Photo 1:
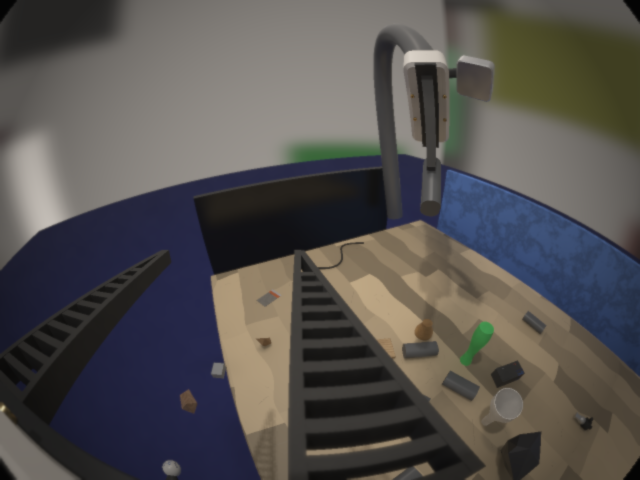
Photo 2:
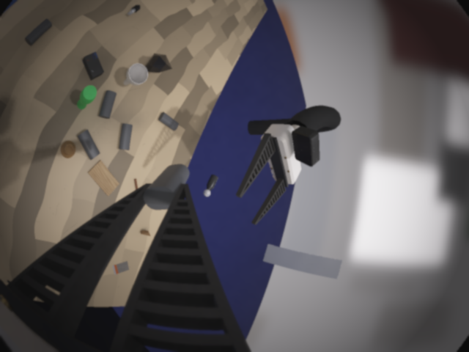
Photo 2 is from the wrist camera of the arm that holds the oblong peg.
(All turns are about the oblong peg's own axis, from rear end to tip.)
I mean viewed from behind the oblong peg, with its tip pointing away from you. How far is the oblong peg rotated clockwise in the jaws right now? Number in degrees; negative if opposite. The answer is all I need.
-7

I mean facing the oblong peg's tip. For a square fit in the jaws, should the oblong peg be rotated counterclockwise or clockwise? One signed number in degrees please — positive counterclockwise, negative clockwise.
7
